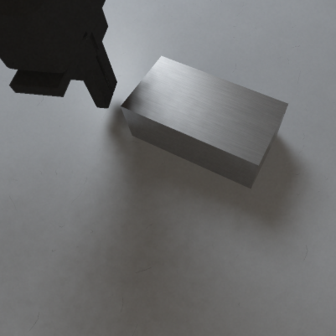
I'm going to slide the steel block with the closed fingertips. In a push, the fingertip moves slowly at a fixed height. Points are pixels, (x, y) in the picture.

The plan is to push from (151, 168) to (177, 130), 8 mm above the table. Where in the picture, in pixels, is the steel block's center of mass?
(205, 120)

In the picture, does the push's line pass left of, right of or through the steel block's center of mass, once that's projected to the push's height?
Left of it

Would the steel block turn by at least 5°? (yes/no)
yes
